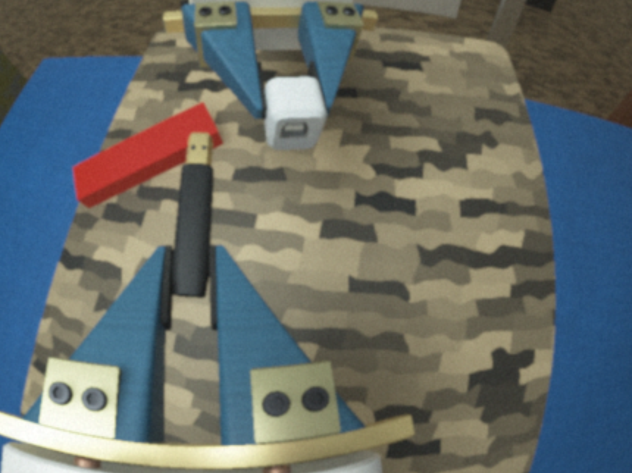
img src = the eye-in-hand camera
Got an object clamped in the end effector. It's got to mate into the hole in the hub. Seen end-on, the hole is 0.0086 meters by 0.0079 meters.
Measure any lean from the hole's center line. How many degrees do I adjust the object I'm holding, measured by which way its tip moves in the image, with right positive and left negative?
-4°
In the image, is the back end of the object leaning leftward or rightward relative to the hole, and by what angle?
Leftward, 4°
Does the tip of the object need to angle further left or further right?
Further left
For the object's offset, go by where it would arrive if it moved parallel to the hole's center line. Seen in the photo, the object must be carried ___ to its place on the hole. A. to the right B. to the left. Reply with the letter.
A
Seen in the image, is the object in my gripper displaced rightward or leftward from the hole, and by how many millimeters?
Leftward, 32 mm
